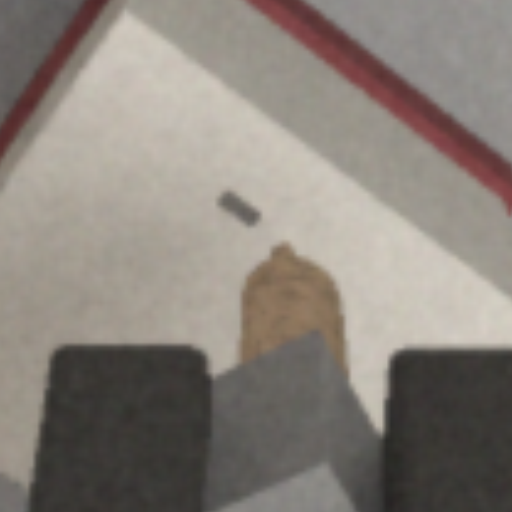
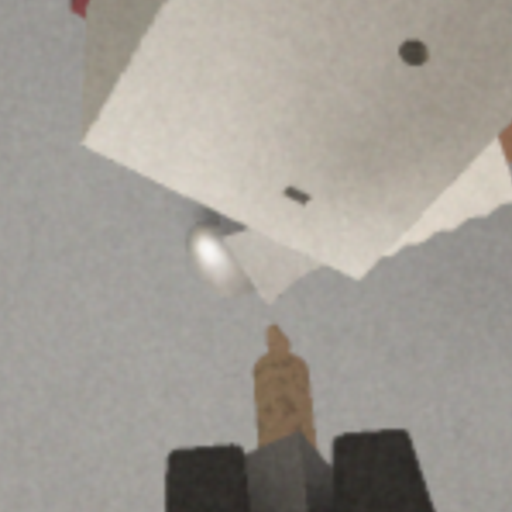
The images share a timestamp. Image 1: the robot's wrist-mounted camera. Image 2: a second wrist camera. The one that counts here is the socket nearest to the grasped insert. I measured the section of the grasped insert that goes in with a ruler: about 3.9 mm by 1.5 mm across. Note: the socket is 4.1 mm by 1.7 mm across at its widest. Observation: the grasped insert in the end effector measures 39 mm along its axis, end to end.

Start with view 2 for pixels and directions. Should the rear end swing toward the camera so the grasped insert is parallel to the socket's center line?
no
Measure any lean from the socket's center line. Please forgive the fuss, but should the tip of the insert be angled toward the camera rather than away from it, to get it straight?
Yes
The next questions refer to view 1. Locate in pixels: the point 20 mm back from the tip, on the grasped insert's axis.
(294,389)
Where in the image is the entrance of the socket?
(239,208)
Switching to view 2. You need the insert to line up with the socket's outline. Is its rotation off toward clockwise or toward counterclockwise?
It's off toward clockwise.
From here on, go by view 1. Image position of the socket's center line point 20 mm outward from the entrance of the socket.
(231,296)
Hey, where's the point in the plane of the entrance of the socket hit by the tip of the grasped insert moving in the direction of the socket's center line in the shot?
(291,166)
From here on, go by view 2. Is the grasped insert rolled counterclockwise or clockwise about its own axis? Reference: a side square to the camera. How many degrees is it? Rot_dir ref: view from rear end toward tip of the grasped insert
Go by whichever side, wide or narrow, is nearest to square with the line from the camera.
Hard to tell from this view: somewhere between 1 deg clockwise and 36 deg counterclockwise. A closer look or another angle would help.
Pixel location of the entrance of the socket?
(296,195)
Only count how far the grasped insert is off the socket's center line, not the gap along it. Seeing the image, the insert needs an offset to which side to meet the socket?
The right
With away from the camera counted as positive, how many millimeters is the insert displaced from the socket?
4 mm
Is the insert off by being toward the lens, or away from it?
Away from the lens, 4 mm.
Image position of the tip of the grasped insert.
(277,333)
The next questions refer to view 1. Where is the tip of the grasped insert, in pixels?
(290,264)
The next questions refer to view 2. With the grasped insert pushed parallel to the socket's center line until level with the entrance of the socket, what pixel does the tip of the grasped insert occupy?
(265,221)
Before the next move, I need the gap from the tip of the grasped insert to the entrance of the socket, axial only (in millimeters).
23 mm
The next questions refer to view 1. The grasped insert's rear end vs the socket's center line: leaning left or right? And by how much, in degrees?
right, 1 deg
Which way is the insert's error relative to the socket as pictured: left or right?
Right
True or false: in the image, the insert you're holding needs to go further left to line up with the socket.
True
